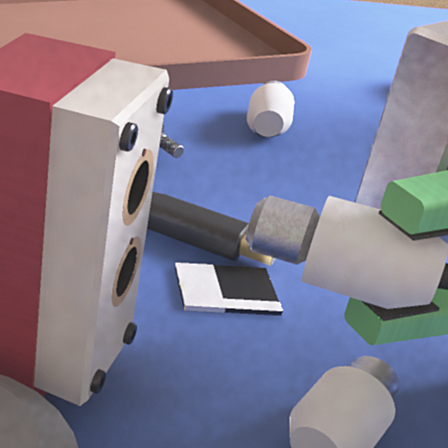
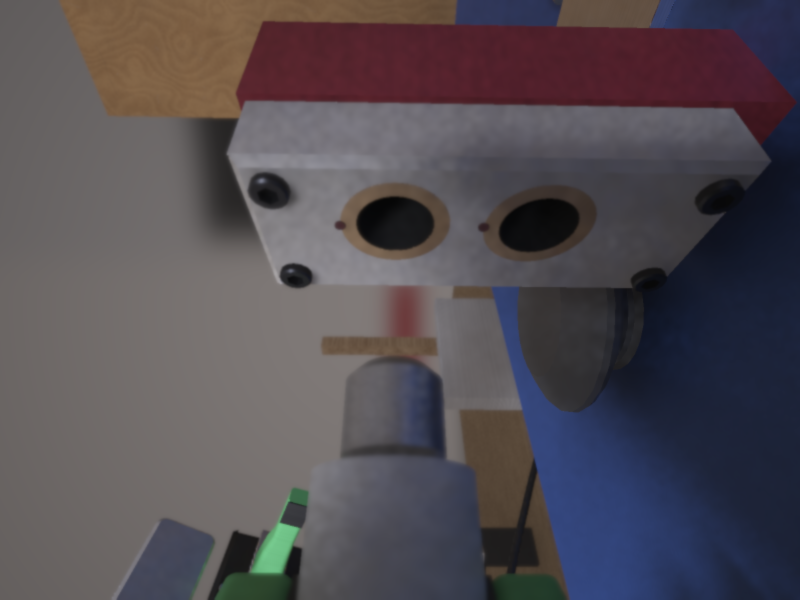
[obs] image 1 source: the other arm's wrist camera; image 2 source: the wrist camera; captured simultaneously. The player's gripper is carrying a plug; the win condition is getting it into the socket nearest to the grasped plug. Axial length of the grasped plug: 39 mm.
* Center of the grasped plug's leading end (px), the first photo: [252, 221]
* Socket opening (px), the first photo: [138, 187]
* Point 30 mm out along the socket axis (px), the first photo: [261, 223]
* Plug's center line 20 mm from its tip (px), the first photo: [343, 247]
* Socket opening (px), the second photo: [395, 225]
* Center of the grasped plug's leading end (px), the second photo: [394, 370]
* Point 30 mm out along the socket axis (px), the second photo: [393, 384]
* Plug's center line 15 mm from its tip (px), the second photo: [393, 483]
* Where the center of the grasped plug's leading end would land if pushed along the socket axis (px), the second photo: [396, 225]
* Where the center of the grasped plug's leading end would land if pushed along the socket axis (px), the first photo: [138, 188]
